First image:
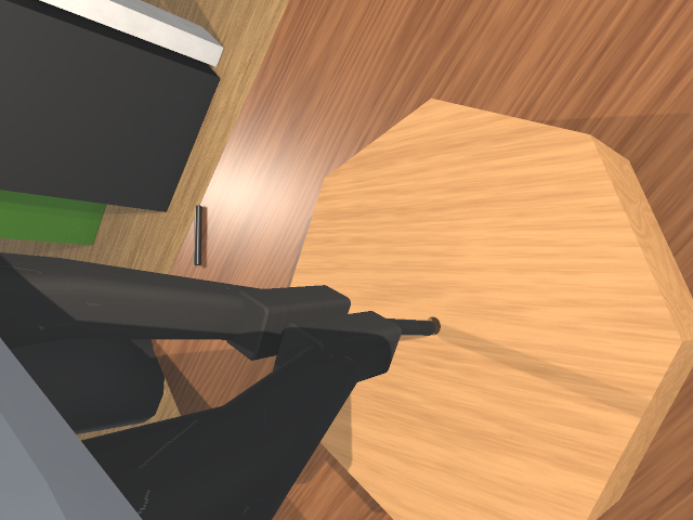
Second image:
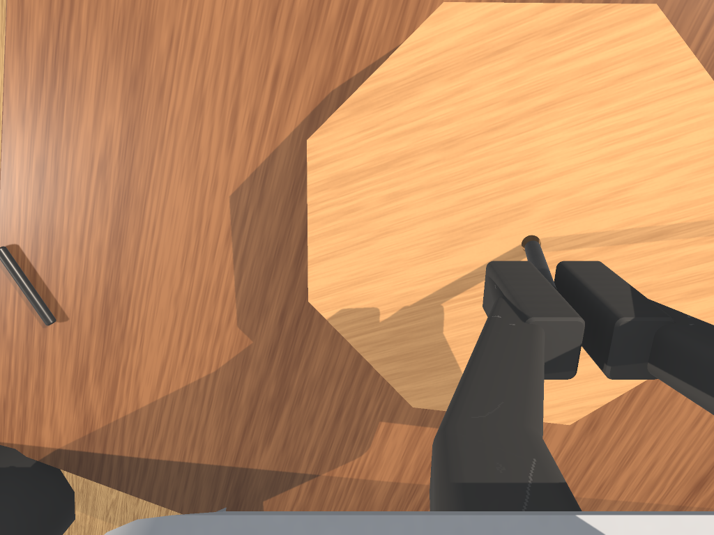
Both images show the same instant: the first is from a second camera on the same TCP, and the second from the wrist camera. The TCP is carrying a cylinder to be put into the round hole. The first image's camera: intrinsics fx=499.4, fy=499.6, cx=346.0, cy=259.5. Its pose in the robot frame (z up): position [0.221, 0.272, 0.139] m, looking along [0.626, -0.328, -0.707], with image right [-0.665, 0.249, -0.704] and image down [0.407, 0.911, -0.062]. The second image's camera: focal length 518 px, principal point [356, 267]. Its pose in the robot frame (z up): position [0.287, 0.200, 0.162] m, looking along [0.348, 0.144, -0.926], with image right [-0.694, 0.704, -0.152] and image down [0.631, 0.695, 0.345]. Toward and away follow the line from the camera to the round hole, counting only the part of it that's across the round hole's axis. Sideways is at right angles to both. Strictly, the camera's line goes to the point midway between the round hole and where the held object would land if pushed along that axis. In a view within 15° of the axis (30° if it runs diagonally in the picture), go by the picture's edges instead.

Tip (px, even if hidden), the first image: [430, 328]
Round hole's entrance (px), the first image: [432, 325]
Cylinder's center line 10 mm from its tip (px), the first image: [406, 327]
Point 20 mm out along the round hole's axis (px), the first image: [386, 328]
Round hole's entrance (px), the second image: [531, 244]
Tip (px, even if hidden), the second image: [532, 247]
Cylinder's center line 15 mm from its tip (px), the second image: [537, 264]
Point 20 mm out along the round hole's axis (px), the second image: [544, 270]
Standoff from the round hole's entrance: 1.1 mm
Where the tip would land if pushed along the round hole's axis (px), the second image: [531, 246]
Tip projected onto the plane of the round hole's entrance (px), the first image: [432, 328]
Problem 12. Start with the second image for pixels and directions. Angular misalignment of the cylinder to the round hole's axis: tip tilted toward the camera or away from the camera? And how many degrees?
Away, 4°
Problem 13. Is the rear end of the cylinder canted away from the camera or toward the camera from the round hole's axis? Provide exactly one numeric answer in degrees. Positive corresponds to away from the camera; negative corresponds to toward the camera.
-4
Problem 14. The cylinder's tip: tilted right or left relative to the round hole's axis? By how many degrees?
Right, 3°
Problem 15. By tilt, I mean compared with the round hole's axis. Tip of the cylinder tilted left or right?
Right
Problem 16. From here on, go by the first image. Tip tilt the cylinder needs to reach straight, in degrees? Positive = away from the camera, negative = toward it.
+3°
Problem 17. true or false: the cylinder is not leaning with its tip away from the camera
true
